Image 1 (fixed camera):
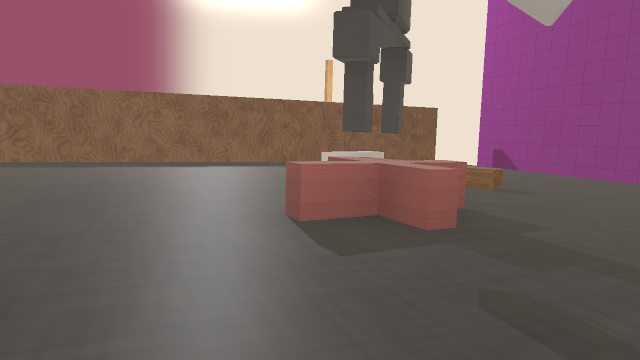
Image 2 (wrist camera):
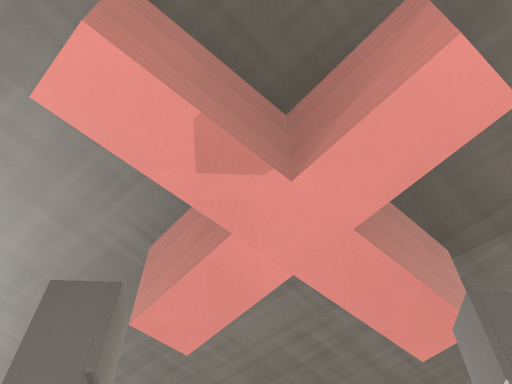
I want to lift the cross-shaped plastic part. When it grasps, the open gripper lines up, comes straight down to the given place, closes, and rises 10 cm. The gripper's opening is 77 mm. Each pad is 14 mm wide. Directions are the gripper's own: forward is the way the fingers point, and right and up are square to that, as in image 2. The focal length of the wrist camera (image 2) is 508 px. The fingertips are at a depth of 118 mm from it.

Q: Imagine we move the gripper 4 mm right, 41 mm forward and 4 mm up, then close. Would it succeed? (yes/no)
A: yes

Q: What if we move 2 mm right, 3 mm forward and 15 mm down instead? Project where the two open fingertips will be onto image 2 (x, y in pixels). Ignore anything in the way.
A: (145, 331) and (448, 339)

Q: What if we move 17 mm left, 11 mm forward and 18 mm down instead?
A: (79, 312) and (365, 319)

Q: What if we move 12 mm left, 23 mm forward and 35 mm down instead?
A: (117, 320) and (367, 327)

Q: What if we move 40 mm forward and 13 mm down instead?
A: (159, 232) and (407, 239)

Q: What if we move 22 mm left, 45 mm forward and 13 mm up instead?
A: (77, 151) and (345, 159)
